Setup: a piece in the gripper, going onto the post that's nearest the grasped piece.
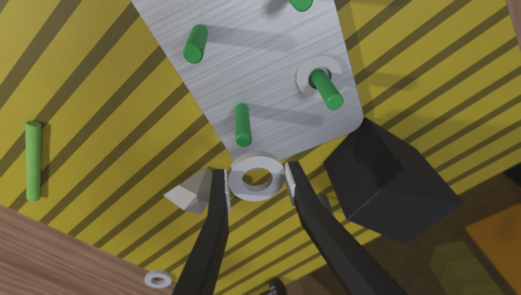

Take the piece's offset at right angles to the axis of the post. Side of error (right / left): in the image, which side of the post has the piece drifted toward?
Right
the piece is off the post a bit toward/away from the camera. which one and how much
away, 2.1 mm
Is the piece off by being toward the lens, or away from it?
Away from the lens, 2.1 mm.
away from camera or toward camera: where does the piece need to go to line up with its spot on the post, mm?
toward camera, 2.1 mm
